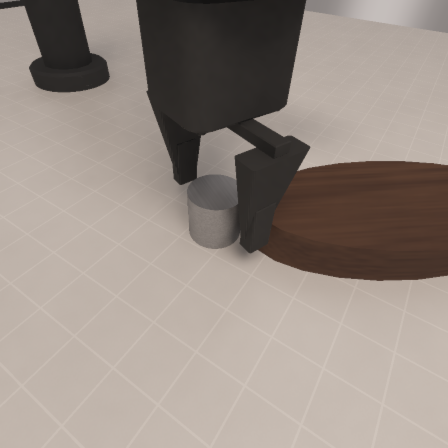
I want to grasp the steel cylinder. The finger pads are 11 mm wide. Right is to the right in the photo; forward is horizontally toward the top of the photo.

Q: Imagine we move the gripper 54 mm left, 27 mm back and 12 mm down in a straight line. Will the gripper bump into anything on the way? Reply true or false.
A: false
